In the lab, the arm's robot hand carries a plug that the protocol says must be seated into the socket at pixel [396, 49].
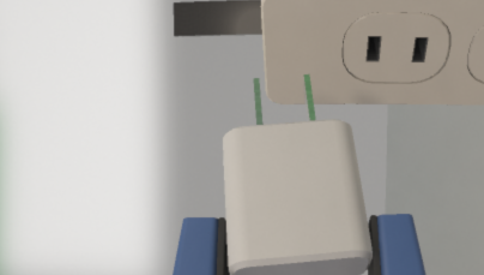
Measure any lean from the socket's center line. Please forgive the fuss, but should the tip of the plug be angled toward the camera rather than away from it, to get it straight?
No

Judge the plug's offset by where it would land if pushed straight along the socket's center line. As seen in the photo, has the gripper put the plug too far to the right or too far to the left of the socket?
It has put it too far to the left.

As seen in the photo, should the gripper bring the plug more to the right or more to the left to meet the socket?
It should bring it more to the right.

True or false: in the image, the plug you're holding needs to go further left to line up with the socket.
False

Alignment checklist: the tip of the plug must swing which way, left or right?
right

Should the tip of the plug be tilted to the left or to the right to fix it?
The tip should be tilted to the right.
